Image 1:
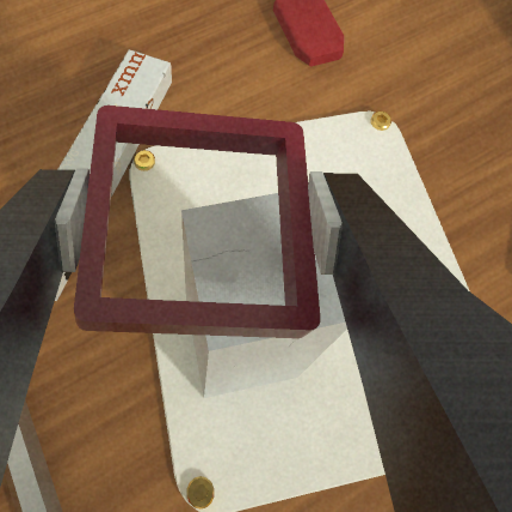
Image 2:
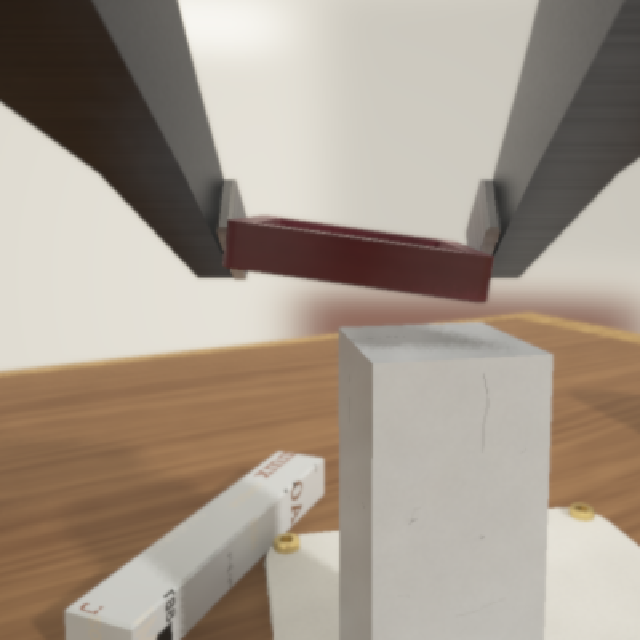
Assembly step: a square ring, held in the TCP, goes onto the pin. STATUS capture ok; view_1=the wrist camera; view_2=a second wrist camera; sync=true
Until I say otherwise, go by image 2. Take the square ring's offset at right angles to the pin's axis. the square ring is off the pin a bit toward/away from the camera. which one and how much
away, 2.1 mm
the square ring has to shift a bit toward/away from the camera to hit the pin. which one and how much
toward, 2.1 mm
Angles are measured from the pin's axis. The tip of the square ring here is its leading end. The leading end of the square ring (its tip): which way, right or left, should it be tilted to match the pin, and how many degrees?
Right, 8°
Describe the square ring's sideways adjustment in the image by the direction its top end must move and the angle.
Left, 8°
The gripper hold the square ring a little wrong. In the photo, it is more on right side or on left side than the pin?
Left side
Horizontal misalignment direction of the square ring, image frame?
left
